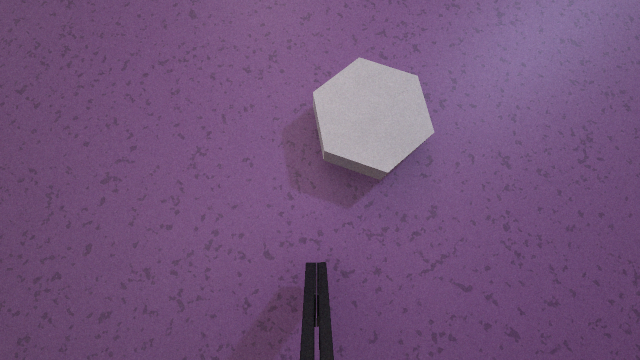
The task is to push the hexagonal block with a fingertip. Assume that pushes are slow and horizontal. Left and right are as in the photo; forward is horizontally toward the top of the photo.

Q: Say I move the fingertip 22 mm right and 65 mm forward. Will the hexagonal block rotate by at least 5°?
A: No
